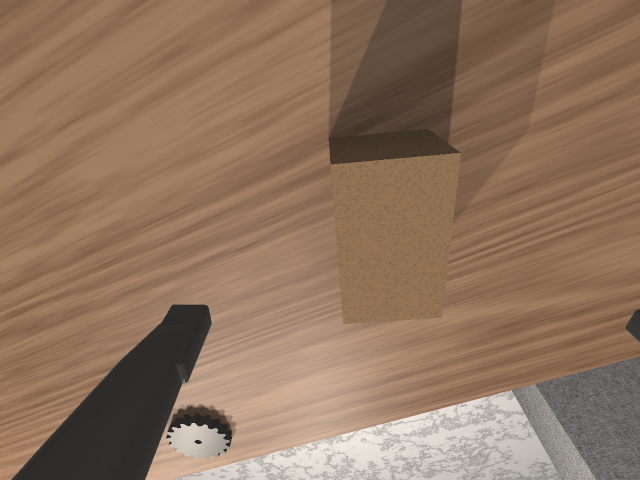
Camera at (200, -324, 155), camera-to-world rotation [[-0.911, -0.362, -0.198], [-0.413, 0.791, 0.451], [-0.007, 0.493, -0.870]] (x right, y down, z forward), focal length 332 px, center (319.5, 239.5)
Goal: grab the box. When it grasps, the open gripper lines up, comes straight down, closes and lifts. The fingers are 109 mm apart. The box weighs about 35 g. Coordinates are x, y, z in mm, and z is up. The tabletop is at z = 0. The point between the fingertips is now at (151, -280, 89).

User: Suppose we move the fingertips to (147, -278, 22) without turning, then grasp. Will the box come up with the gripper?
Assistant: Yes.

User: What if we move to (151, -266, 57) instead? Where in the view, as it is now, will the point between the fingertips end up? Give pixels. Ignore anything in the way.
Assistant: (376, 279)

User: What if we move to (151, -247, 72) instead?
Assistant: (354, 347)
